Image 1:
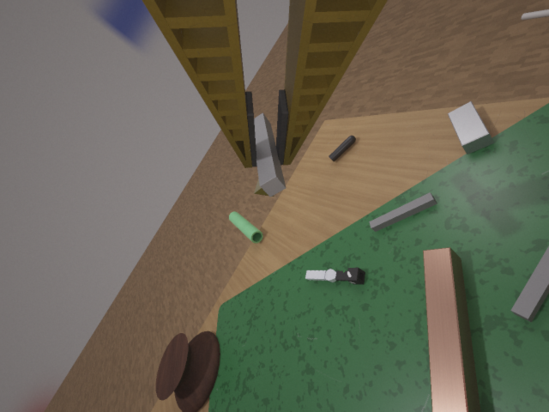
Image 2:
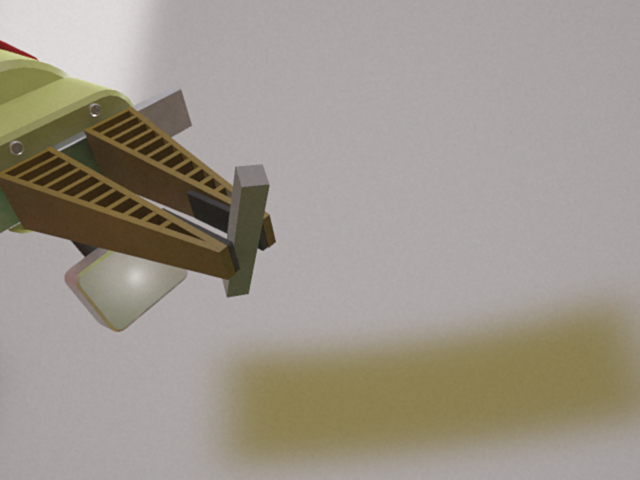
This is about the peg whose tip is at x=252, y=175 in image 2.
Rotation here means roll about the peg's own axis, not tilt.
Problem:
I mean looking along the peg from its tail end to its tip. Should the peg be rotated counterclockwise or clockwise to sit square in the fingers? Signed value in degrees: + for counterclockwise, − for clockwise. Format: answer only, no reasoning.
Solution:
-32
